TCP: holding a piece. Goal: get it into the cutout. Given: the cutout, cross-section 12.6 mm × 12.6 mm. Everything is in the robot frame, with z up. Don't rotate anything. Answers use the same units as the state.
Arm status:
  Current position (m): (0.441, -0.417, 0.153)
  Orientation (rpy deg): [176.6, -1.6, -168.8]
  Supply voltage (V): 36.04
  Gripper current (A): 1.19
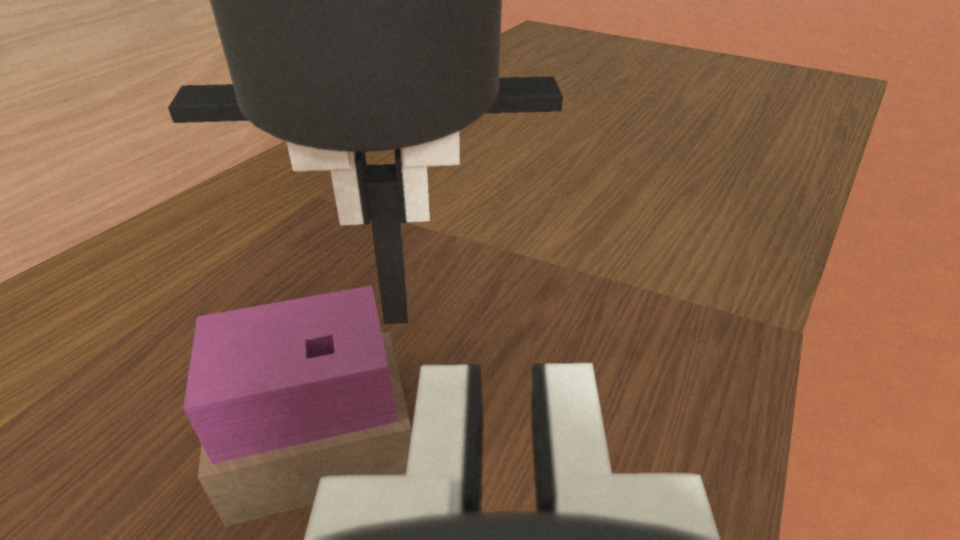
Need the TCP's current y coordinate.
-0.417
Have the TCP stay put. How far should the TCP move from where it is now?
(0.000, 0.000, 0.000)
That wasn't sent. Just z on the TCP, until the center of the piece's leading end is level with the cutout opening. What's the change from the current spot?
(0.000, 0.000, -0.009)
